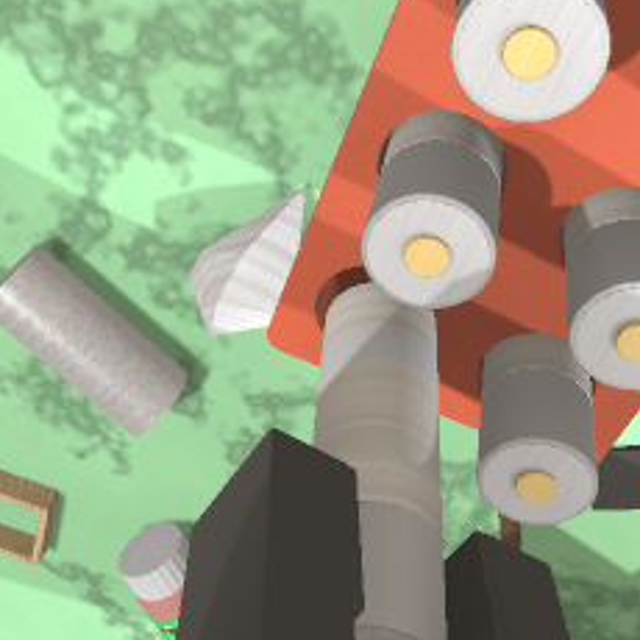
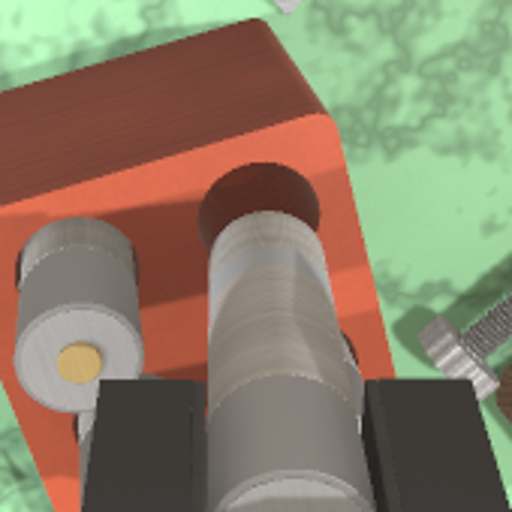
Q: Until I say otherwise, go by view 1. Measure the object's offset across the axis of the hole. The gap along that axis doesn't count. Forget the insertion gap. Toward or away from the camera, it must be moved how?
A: Away from the camera

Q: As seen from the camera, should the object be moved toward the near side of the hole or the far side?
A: far

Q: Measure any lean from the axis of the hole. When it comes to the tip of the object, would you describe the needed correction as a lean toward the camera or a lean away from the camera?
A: Away

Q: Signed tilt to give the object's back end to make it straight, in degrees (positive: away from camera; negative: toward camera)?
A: -4°

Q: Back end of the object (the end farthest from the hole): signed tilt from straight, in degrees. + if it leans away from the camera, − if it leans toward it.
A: 4°

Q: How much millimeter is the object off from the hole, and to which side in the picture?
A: 2 mm to the right

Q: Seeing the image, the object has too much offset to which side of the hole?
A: The right

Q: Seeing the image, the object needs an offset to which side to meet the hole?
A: The left

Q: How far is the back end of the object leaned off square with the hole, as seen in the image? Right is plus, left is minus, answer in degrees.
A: 7°
